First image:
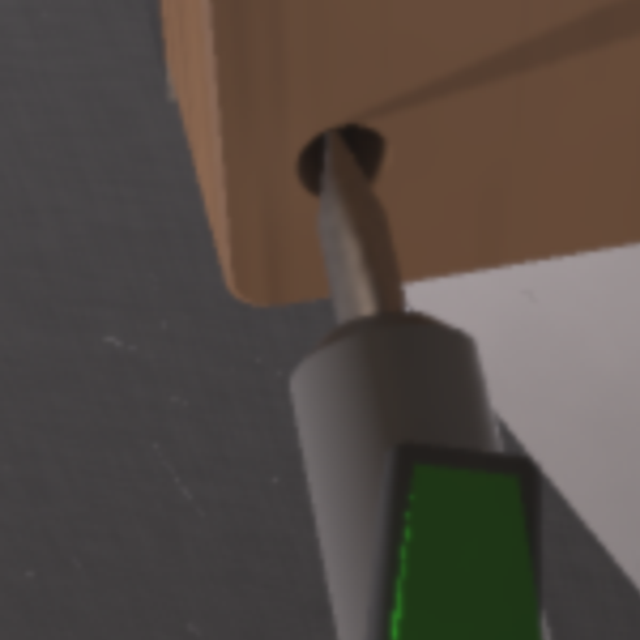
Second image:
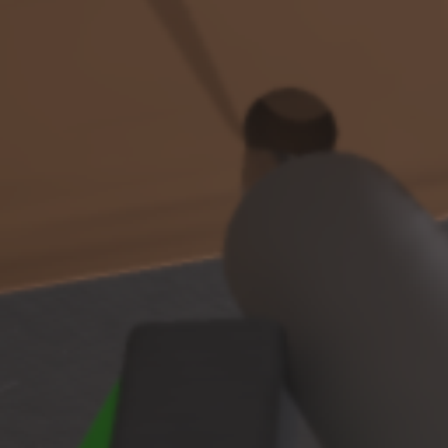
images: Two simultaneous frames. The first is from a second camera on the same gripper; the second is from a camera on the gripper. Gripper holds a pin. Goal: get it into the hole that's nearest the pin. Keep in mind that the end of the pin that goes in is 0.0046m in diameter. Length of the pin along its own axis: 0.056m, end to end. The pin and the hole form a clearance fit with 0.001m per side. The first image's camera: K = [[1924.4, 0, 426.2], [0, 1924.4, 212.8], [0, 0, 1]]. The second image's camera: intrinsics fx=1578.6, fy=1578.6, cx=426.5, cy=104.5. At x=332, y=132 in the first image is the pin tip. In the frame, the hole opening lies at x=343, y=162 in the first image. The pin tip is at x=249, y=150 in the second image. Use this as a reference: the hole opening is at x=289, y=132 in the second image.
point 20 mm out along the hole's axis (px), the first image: x=417, y=370
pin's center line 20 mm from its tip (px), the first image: x=392, y=406
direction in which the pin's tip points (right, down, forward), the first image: [-0.21, -0.86, 0.47]
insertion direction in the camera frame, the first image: [-0.25, -0.64, 0.73]
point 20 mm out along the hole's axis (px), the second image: x=265, y=260
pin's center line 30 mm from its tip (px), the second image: x=390, y=337
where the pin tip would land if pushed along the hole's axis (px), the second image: x=249, y=149
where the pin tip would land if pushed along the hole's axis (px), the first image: x=331, y=129
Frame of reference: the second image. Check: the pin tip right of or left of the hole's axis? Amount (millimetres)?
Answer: left, 2.4 mm
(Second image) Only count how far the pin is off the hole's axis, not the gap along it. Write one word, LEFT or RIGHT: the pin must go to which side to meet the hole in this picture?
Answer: RIGHT
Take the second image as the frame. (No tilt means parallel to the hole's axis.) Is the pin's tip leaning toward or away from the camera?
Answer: It's leaning away from the camera.
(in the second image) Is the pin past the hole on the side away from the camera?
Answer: Yes
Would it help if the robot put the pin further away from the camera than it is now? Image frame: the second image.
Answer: No
